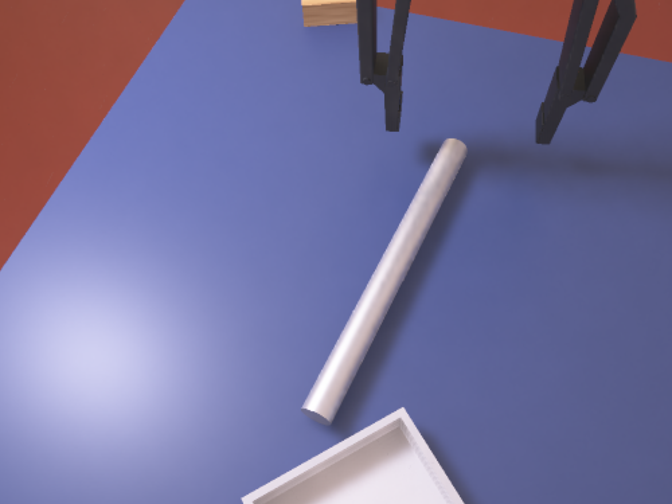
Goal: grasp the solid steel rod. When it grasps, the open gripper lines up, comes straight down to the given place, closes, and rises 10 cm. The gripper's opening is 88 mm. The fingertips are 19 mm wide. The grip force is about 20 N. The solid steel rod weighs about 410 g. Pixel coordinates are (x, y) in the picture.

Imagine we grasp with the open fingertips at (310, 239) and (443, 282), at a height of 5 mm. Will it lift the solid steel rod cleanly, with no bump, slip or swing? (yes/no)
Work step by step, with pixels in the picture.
Way in: clear.
The fingers overlap it by 13 mm from their tips.
Width at the pads: 17 mm
Once gripped, the pads press on it head-on.
Weight: about 410 g
Center of mass: (393, 266), 2 mm horizontally from the middle of where it's gripped
The pads can hold that.
Answer: yes
